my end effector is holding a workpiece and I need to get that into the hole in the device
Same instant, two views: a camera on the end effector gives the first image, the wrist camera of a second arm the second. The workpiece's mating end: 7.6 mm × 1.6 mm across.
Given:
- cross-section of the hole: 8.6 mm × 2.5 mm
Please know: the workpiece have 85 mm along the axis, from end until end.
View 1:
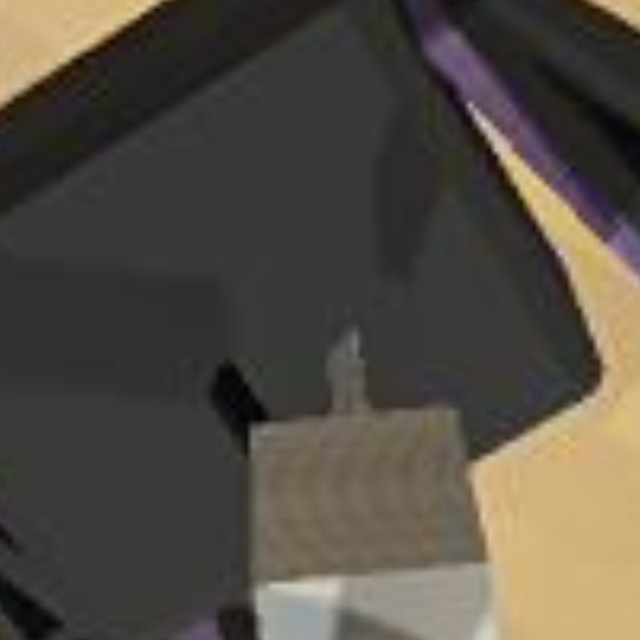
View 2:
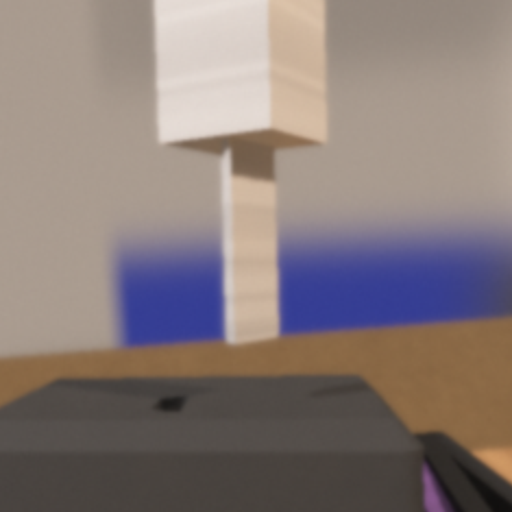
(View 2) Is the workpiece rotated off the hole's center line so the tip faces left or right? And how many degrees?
0°

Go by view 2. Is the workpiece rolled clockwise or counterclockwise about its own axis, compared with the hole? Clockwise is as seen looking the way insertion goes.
Clockwise

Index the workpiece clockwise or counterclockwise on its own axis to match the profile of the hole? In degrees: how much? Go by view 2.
Counterclockwise, 27°
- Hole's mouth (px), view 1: x=252, y=428
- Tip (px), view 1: x=346, y=391
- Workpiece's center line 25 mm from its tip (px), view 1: x=371, y=591
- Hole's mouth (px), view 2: x=170, y=403
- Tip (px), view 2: x=249, y=340
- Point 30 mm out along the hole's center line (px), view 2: x=159, y=36
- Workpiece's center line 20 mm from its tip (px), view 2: x=243, y=95
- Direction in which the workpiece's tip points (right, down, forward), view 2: [0.03, 1.00, 0.05]
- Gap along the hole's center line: 0.0051 m
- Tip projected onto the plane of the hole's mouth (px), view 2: x=251, y=401
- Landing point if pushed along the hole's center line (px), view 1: x=342, y=358

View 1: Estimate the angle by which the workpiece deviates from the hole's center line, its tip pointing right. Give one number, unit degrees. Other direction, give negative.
0

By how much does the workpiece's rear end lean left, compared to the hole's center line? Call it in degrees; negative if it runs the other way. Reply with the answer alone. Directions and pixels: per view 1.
0

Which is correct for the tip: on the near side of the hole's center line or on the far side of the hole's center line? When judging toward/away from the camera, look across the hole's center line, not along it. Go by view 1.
Near side

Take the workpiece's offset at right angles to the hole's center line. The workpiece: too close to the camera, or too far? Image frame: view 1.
Too close
